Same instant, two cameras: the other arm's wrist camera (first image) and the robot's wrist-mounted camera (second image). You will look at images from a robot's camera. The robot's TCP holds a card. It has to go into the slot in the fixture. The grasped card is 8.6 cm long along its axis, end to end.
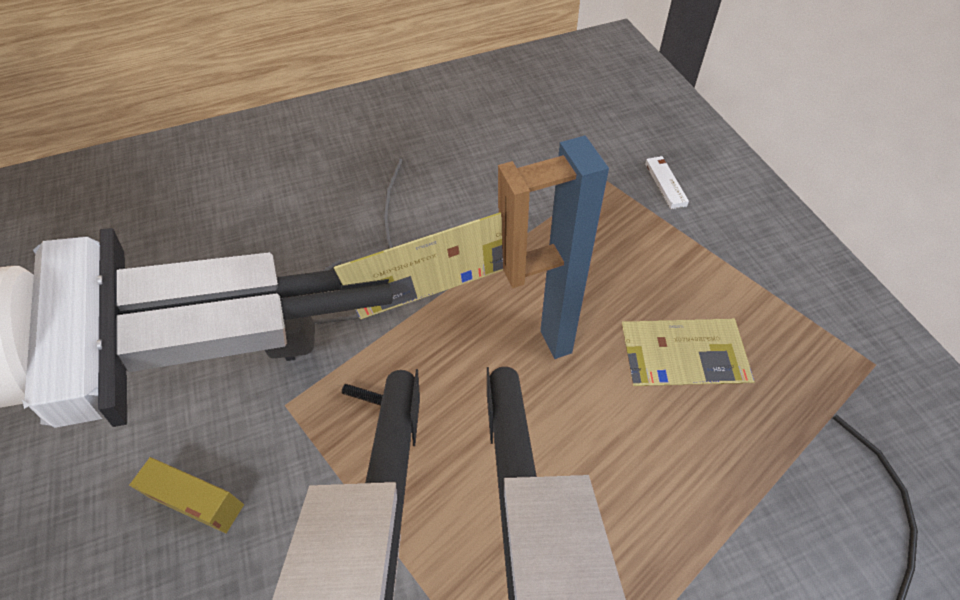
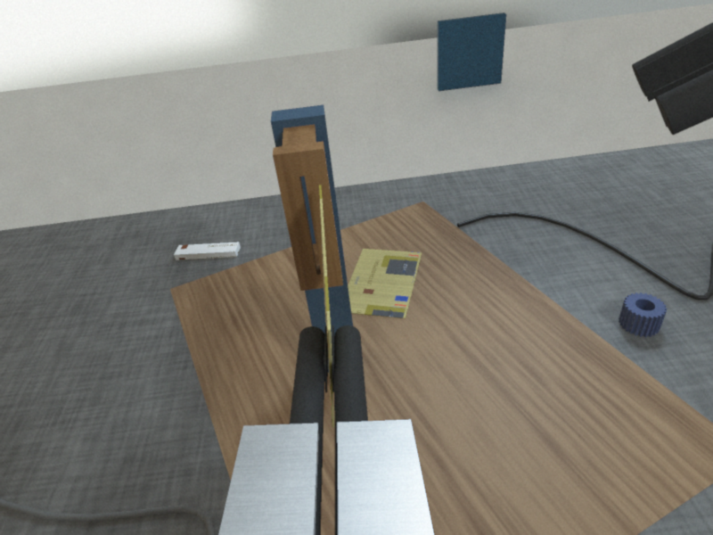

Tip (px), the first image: [502, 243]
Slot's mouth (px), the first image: [505, 233]
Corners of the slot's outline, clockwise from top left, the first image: [505, 195], [506, 198], [505, 266], [504, 263]
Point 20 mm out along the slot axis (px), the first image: [470, 243]
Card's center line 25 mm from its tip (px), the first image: [458, 258]
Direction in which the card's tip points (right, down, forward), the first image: [0.94, -0.33, 0.13]
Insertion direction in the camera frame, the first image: [0.94, -0.30, 0.18]
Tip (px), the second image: [322, 234]
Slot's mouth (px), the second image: [311, 228]
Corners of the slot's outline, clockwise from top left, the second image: [299, 176], [304, 176], [321, 274], [316, 274]
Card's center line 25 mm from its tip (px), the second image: [324, 268]
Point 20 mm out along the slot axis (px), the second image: [311, 252]
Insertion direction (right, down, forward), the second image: [-0.09, -0.60, 0.80]
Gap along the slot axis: 4.0 mm
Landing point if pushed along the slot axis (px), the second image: [322, 229]
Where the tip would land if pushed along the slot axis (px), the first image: [508, 241]
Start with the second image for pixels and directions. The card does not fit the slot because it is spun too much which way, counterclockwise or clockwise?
clockwise
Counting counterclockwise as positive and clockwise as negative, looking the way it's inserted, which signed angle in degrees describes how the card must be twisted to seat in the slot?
5°
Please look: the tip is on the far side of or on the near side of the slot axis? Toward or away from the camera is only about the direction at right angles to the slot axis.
Far side
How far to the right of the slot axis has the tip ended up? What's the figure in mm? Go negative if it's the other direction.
+5.2
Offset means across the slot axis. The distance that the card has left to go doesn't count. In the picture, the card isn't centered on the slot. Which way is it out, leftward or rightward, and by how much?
Rightward, 5.2 mm
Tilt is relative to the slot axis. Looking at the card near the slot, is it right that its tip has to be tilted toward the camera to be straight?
No
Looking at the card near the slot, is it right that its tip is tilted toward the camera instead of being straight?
Yes
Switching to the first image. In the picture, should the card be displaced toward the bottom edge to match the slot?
No
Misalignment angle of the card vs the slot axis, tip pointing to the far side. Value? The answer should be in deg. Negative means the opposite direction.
-3
